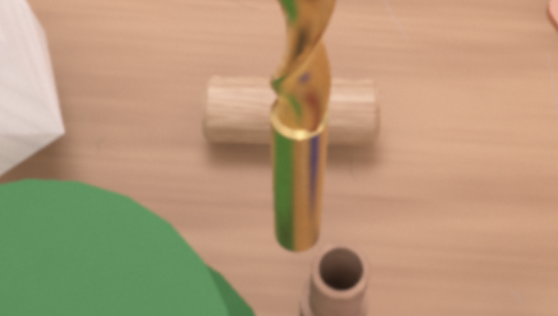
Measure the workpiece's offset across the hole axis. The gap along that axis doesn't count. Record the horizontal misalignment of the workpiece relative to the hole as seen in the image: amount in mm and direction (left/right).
9.9 mm left
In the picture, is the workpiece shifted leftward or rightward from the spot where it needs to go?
It's shifted leftward.
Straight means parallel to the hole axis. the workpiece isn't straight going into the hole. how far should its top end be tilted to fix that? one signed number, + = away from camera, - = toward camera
-5°
